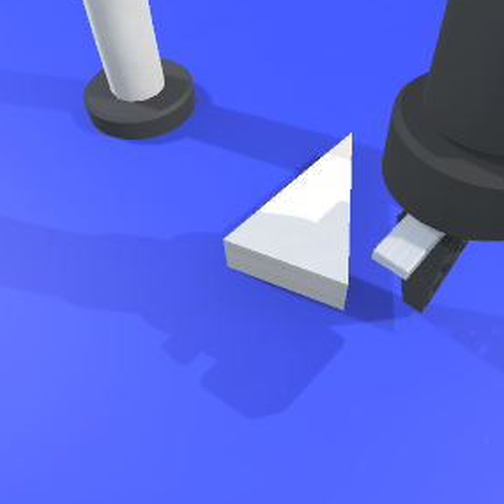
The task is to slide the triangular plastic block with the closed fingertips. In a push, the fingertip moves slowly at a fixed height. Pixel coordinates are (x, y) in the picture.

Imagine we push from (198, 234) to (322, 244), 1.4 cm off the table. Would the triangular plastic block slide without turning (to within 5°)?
No
